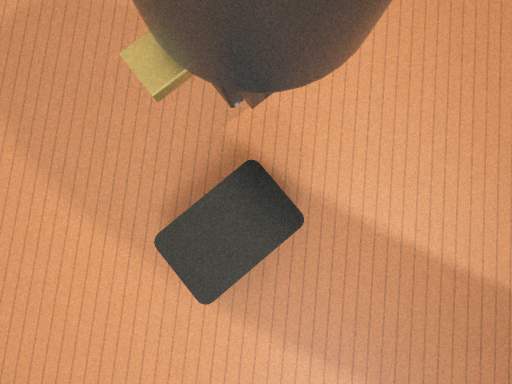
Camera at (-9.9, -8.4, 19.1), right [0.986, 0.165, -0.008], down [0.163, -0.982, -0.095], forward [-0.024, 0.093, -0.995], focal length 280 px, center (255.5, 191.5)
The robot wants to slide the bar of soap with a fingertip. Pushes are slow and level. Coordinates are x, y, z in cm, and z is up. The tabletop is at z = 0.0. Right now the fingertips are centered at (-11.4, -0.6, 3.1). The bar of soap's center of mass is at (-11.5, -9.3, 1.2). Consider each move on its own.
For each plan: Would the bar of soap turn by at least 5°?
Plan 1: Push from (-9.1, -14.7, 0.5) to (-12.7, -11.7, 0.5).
Yes.
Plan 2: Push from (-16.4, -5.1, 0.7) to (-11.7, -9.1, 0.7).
No.
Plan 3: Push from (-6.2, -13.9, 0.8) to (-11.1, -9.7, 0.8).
No.
